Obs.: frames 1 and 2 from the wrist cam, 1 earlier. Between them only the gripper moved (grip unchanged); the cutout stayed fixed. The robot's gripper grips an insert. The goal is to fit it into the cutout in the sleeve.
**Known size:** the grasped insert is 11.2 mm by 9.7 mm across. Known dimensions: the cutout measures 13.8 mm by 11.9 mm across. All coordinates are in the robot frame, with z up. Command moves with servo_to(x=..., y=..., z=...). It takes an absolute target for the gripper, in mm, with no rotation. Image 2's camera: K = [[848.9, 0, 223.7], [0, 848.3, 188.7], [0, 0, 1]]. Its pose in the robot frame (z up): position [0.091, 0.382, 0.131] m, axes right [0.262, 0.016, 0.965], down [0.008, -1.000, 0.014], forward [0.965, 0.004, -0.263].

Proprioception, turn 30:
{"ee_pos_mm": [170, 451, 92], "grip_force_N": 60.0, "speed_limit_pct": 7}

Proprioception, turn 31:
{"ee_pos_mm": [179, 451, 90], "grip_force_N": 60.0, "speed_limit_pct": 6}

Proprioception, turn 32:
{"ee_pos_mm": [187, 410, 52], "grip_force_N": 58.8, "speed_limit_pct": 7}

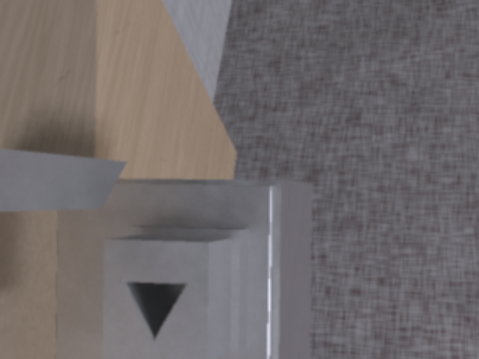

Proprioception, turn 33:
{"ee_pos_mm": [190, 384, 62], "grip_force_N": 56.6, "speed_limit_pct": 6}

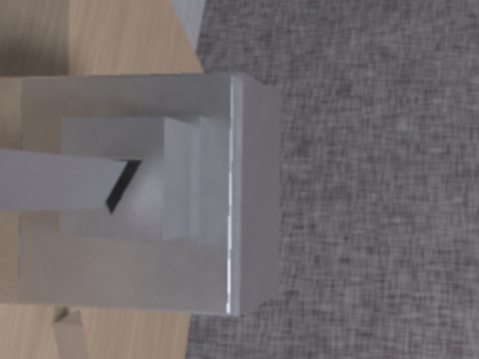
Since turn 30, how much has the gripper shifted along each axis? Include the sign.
[20, -67, -30]
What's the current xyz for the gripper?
[190, 384, 62]
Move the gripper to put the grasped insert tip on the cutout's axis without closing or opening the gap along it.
servo_to(x=190, y=384, z=61)
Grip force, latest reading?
56.6 N
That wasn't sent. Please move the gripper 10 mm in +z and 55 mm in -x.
servo_to(x=135, y=384, z=72)
